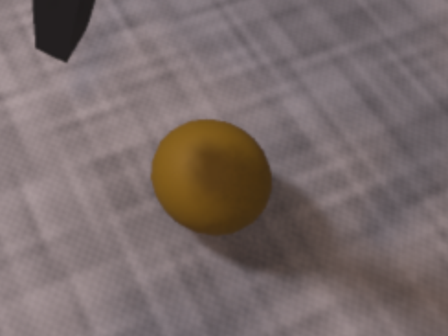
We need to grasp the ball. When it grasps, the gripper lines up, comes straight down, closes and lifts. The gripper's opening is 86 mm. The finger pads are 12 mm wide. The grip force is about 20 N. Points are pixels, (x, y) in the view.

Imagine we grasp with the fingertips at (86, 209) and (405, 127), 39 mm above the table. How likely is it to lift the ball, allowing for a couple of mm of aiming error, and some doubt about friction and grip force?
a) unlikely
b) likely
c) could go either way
a
